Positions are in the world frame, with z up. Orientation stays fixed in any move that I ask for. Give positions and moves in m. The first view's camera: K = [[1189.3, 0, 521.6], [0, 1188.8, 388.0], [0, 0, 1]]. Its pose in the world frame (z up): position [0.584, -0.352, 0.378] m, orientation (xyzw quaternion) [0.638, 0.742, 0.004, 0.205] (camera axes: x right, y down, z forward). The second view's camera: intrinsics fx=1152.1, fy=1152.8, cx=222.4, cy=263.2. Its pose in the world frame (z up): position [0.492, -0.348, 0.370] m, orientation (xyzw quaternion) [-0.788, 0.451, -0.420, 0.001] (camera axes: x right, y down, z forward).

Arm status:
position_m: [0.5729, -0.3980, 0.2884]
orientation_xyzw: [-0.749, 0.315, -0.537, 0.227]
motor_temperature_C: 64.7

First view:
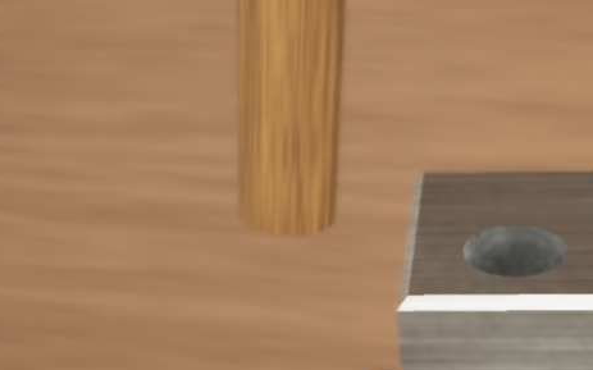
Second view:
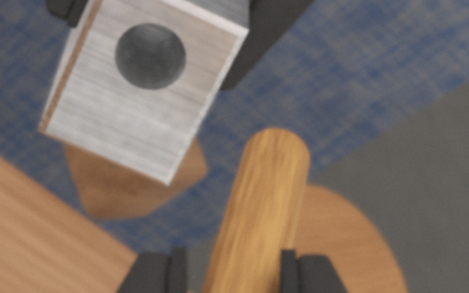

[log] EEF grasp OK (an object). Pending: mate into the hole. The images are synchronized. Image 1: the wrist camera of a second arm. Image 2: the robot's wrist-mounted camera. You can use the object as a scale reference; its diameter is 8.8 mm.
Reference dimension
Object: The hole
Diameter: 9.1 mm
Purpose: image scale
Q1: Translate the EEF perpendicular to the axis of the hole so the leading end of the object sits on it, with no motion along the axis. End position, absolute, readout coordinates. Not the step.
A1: [0.5724, -0.3767, 0.2870]
